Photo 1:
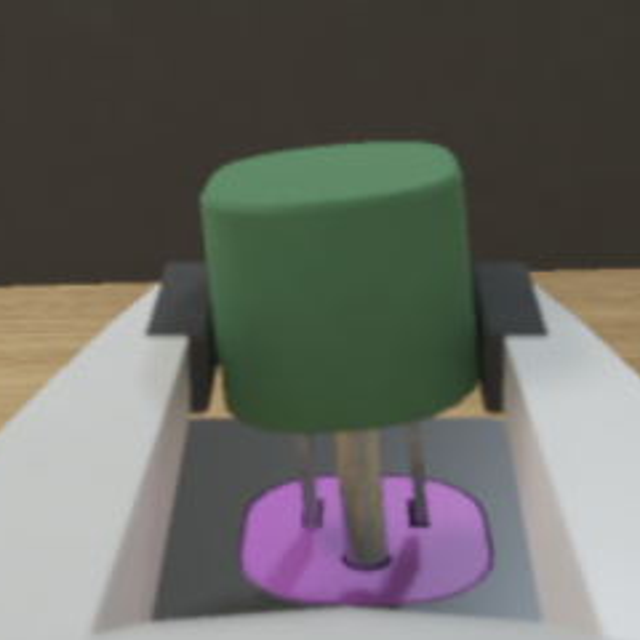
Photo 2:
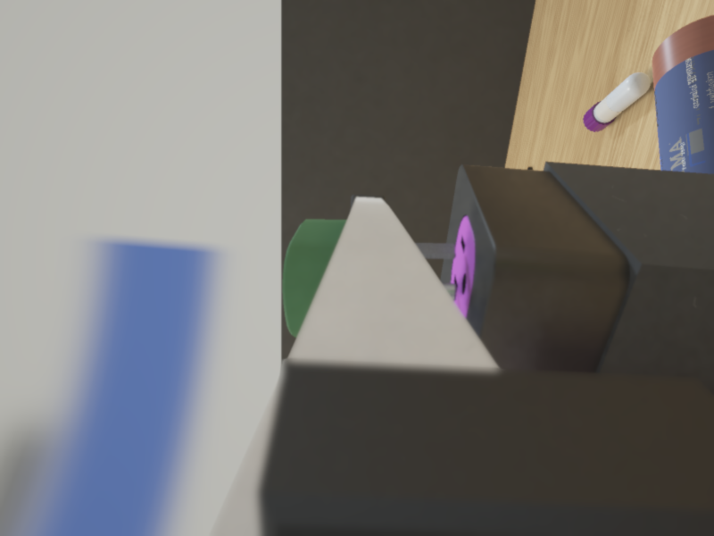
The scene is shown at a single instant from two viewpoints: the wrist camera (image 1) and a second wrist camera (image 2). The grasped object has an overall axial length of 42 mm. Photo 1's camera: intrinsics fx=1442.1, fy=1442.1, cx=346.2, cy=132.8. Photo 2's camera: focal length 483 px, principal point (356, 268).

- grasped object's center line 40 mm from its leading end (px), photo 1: (333, 190)
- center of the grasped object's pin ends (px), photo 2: (454, 281)
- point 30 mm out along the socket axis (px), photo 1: (366, 288)
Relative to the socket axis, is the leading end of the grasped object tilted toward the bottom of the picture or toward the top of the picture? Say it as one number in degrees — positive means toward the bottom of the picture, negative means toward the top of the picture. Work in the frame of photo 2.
-3
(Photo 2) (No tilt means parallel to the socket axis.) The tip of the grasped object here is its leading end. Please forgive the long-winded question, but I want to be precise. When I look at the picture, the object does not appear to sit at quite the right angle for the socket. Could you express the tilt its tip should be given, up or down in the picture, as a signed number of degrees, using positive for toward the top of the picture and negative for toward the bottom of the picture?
-3°
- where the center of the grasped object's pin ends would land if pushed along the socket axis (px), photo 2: (463, 282)
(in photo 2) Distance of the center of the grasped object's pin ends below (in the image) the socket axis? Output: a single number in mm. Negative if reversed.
+2.4
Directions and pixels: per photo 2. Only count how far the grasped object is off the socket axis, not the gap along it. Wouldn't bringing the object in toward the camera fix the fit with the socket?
No
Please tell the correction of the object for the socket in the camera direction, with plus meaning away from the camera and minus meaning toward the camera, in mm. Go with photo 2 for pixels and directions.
+4.4 mm
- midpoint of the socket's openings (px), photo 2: (461, 273)
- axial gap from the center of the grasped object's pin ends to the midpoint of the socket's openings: 2.3 mm
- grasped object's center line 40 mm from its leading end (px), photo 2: (308, 276)
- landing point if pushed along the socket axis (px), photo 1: (367, 554)
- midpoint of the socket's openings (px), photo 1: (365, 533)
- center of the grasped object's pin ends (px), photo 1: (367, 536)
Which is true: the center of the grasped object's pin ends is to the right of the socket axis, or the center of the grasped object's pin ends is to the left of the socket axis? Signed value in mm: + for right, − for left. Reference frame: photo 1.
+0.2
